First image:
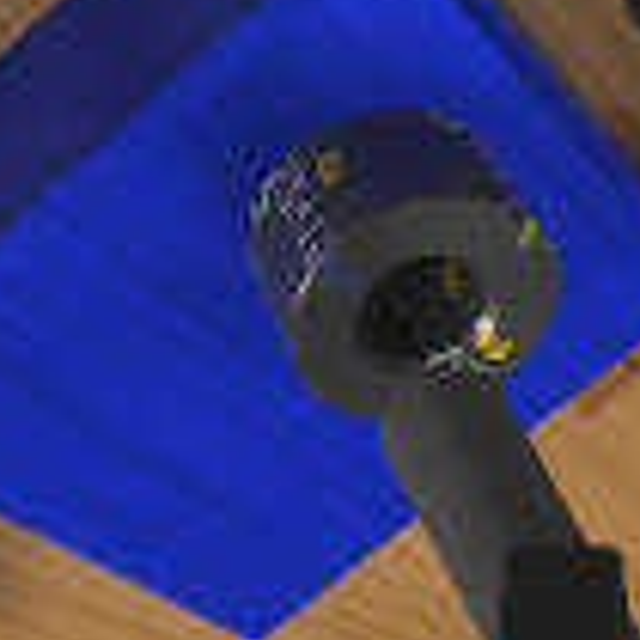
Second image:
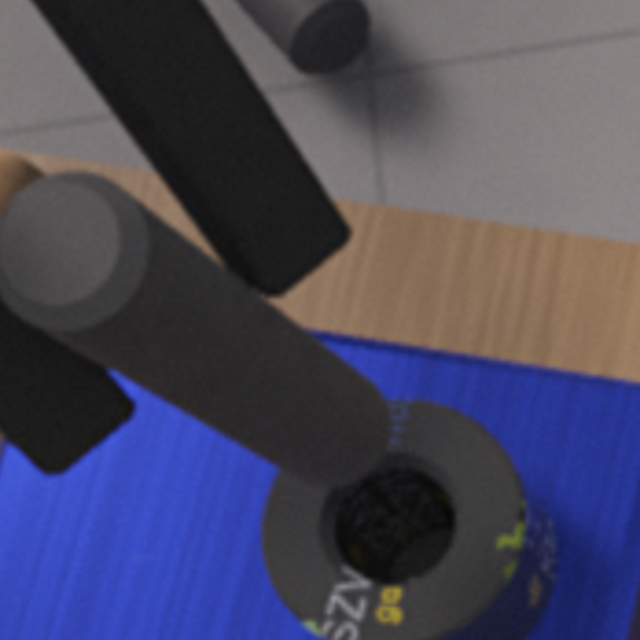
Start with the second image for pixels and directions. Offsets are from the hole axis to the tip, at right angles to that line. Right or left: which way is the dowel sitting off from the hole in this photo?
left
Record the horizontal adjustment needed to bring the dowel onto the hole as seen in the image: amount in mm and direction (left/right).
1.3 mm right
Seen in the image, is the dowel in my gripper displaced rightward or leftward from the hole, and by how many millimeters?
Leftward, 1.3 mm
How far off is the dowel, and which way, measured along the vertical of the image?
3.9 mm toward the top
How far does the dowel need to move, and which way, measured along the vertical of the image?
3.9 mm toward the bottom
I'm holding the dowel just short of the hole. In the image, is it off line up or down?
up
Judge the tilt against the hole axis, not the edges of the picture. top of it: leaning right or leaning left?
left
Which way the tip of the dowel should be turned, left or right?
It should be turned to the left.
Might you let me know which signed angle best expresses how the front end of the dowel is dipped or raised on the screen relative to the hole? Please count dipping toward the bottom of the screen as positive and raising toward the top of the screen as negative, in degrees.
-8°
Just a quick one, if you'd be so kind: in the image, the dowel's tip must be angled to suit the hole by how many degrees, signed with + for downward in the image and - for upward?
+8°
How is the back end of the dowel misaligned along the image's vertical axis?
Tilted down
